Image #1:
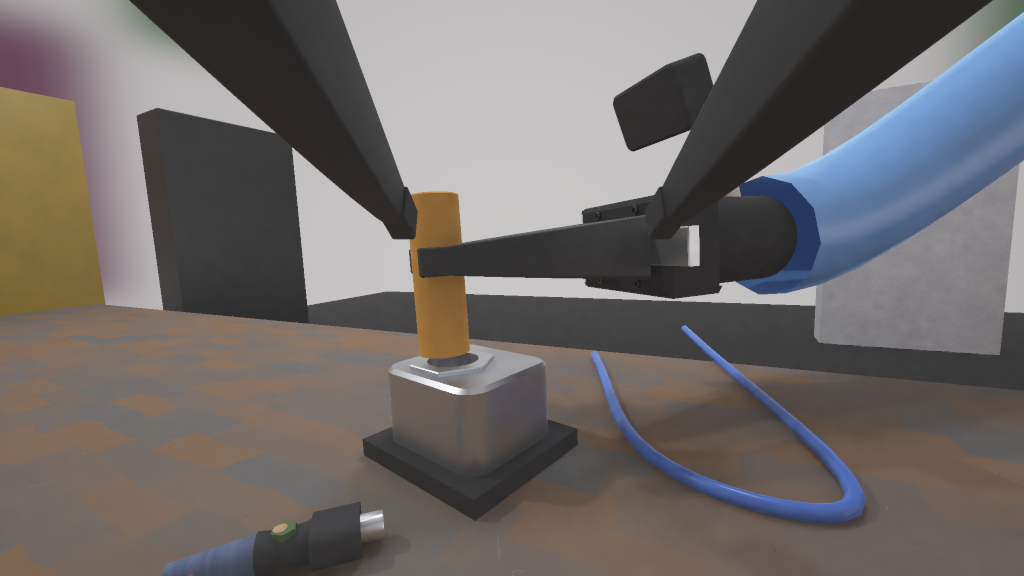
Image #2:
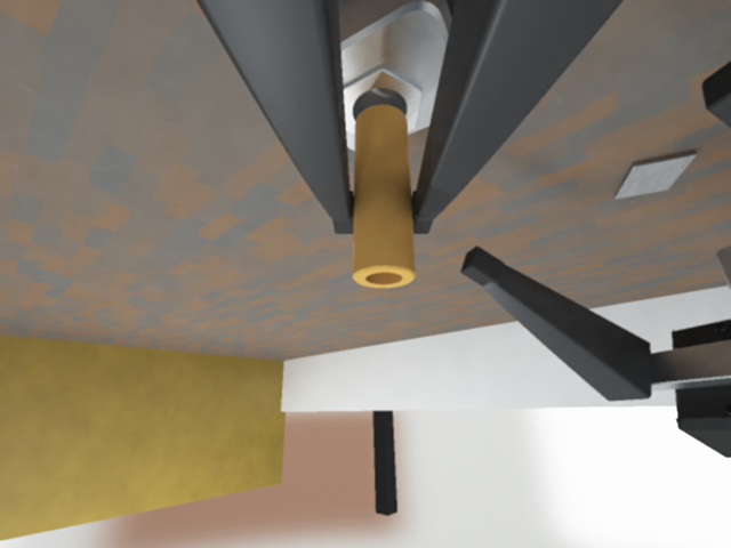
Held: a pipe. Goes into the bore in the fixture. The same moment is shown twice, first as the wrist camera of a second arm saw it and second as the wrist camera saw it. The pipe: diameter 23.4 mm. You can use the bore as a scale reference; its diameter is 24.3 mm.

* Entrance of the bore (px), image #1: (453, 359)
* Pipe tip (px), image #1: (444, 351)
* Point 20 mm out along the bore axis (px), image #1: (450, 317)
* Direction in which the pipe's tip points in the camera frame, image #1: [0.06, 0.99, 0.10]
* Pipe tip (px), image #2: (381, 125)
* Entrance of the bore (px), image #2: (379, 111)
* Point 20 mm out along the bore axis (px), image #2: (381, 147)
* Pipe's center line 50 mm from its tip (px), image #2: (383, 225)
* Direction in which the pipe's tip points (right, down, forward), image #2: [0.00, -0.94, 0.34]
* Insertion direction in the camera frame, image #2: [-0.02, -0.93, 0.36]
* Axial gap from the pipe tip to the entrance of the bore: 4 mm
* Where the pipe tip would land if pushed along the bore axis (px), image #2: (380, 118)
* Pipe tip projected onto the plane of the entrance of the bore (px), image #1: (445, 360)

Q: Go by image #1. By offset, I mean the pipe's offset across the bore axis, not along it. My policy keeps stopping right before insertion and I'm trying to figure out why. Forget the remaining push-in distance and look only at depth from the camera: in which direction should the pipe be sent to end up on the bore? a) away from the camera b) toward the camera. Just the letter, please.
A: a

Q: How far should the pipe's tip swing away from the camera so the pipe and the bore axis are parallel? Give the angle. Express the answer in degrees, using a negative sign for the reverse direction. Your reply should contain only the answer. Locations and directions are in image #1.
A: 1

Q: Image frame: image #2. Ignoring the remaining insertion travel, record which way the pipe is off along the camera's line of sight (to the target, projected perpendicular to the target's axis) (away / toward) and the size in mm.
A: Away, 4 mm

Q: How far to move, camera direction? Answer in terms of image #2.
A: 4 mm toward the camera.
